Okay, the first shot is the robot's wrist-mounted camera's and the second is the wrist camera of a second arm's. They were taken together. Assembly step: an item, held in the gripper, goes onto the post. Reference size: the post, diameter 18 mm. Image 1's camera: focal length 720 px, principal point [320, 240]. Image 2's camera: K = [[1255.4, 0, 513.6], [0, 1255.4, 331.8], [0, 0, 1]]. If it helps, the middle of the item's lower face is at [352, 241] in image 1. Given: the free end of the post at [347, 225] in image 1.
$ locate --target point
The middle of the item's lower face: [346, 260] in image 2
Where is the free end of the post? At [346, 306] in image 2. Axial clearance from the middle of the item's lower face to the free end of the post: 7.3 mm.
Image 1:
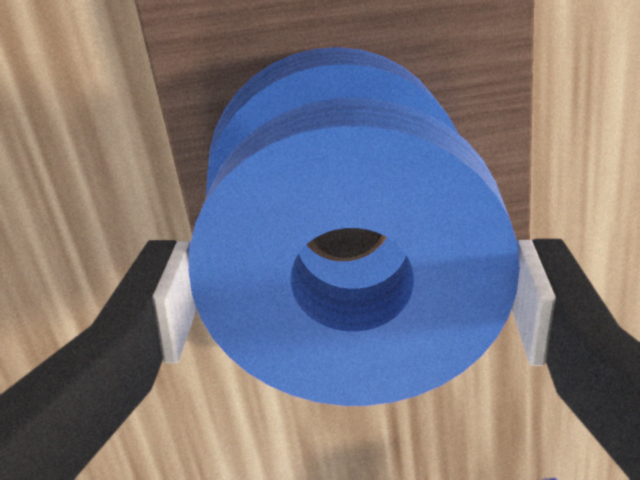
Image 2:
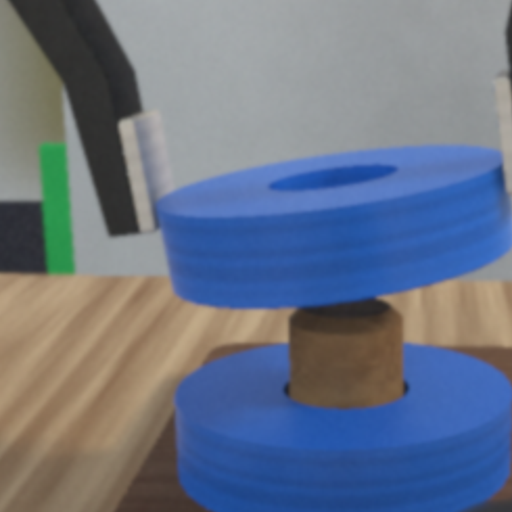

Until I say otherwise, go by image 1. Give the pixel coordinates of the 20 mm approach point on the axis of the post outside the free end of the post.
[363, 282]

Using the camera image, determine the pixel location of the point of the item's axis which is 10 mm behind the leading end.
[352, 271]

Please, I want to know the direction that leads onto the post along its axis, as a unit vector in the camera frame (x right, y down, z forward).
[-0.10, -0.48, 0.87]

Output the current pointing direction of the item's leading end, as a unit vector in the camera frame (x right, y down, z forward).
[0.05, -0.49, 0.87]

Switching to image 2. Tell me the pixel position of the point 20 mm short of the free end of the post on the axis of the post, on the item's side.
[345, 179]

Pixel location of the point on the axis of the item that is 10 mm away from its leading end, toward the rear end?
[336, 197]

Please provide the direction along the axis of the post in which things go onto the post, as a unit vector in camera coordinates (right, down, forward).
[-0.03, 0.96, 0.28]

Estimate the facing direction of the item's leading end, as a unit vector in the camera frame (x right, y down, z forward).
[0.11, 0.95, 0.29]

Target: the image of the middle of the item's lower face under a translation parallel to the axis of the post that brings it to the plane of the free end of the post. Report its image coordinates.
[346, 305]

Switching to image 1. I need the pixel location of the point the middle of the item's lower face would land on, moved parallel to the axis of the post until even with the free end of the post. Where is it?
[347, 222]

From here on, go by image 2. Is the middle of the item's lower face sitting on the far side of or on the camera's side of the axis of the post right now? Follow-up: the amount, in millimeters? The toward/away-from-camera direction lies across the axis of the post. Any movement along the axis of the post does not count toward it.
0.6 mm to the far side

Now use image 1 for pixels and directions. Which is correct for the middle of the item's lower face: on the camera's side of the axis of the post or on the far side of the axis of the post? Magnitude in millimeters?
0.5 mm to the camera's side

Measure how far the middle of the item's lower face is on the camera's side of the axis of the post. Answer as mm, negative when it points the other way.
0.5

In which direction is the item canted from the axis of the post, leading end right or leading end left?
Right

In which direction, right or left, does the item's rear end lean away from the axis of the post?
Left
